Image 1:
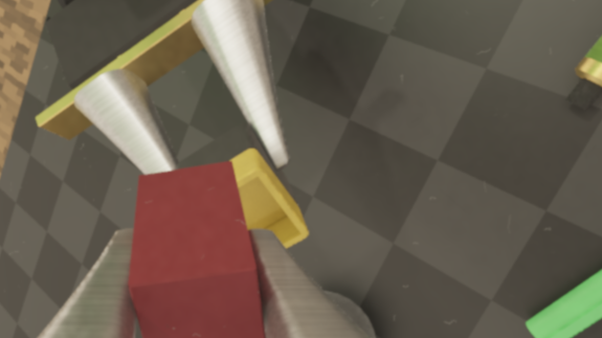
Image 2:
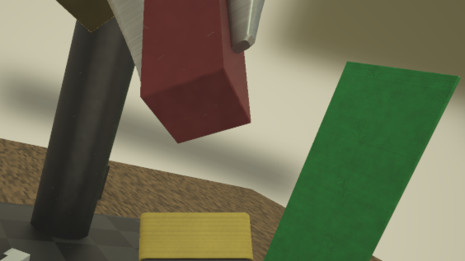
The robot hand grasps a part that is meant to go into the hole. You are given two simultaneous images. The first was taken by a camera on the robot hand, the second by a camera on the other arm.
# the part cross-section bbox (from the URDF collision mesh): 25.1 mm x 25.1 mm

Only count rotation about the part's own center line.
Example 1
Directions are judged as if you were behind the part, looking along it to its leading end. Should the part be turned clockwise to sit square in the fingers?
yes
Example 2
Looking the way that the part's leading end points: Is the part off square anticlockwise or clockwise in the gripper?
anticlockwise
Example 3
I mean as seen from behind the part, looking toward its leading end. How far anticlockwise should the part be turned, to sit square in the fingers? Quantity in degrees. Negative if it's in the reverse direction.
-10
